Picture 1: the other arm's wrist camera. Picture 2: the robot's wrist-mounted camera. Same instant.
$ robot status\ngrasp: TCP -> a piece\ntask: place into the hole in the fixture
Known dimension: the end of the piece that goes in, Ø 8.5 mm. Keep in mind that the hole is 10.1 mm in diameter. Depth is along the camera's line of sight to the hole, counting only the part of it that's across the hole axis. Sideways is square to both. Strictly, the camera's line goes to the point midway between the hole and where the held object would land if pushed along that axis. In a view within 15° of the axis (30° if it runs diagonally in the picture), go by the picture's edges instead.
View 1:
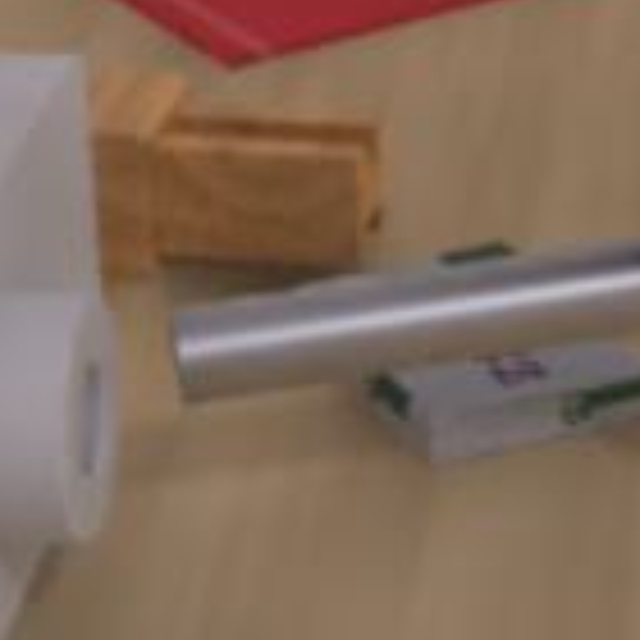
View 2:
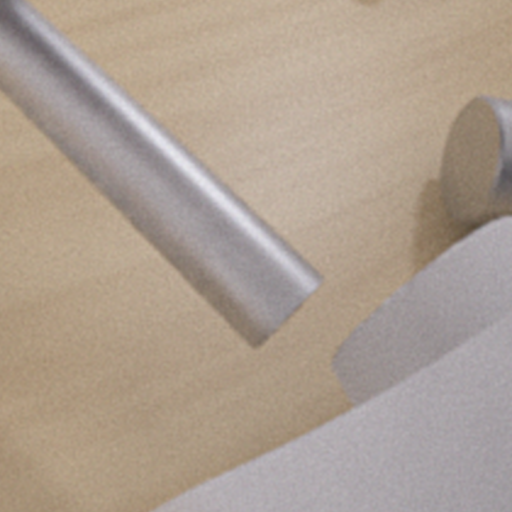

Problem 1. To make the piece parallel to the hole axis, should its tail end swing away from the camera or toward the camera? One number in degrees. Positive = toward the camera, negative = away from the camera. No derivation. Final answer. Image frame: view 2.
-15
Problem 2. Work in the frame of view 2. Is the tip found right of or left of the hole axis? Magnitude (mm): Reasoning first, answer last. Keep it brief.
Tip at (290, 315), hole at (425, 295)
Gap along the axis ≈ 4.3 mm
Pushed straight in, it lands at (315, 355)
Its miss has a component of 125.8 px left
Scale that way ≈ 11.69 px/mm
Offset = 125.8 / 11.69 = 10.8 mm
Answer: Left, 10.8 mm
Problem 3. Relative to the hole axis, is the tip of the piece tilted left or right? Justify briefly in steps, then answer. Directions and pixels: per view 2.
Tip at (290, 315)
30 mm back along its center line: (65, 94)
If it were straight, that would be at (137, 77)
The difference has a component of 61.1 px left
At about 9.95 px/mm, that's 61.1 / 9.95 = 6.1 mm
Its tail end leans asin(6.1 / 30) = 12° that way, so its tip points right
Answer: Right
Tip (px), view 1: (176, 358)
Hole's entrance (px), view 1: (94, 419)
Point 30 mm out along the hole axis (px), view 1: (448, 437)
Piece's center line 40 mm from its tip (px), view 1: (627, 286)
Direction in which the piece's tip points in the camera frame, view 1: [-0.99, 0.16, 0.04]
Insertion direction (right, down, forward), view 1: [-0.96, -0.05, 0.29]
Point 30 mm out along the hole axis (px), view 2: (261, 74)
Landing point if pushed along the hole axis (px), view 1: (128, 356)
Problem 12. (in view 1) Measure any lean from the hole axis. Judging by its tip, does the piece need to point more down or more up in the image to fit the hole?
up
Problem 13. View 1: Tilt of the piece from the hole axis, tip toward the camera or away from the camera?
Toward
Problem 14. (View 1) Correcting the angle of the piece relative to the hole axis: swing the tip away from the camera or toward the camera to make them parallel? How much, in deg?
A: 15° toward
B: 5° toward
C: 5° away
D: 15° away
D
